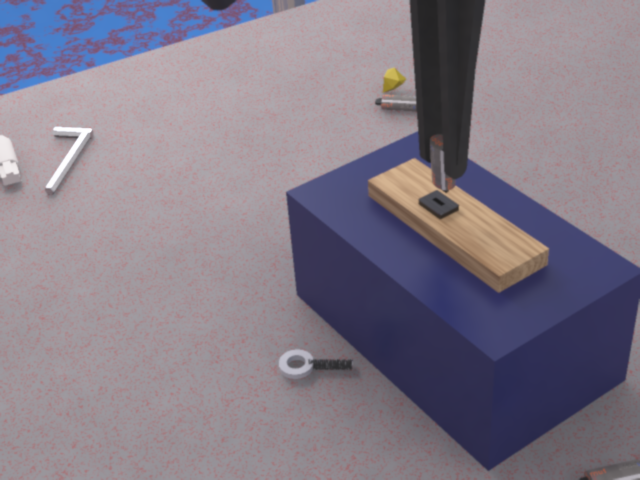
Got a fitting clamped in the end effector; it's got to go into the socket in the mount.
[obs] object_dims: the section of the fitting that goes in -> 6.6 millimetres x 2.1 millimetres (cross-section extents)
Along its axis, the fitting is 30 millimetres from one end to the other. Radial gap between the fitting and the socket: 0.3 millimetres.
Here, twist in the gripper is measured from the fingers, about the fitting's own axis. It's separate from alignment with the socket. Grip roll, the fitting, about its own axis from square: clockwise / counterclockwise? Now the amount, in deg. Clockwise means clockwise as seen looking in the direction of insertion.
Can't tell exactly from this view: probably between 21.0 degrees clockwise and 8.0 degrees counterclockwise. A closer look or another angle would help.
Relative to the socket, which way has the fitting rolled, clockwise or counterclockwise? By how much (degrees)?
Unclear from this view: somewhere between 21.0 degrees clockwise and 8.0 degrees counterclockwise. I'd look again from closer, or from another side.
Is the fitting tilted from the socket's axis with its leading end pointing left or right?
Right
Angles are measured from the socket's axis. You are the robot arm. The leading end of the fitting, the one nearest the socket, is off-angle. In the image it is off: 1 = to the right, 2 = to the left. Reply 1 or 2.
1
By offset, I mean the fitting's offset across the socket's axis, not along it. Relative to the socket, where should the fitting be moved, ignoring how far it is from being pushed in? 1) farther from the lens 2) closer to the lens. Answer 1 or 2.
1
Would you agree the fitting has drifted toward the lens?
Yes
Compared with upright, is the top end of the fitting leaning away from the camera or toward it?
toward
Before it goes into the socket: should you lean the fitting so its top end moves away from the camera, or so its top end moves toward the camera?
away
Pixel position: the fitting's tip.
[443, 190]
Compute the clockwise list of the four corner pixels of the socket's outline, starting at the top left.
[431, 199], [435, 197], [445, 203], [441, 206]
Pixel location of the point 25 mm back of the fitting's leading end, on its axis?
[442, 150]
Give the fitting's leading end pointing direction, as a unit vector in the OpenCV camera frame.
[0.12, 0.69, 0.71]
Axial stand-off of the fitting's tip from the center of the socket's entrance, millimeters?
9 mm
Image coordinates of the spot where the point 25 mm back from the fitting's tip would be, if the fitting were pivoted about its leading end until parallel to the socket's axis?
[444, 146]
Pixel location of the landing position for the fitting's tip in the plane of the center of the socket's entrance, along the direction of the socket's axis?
[443, 206]
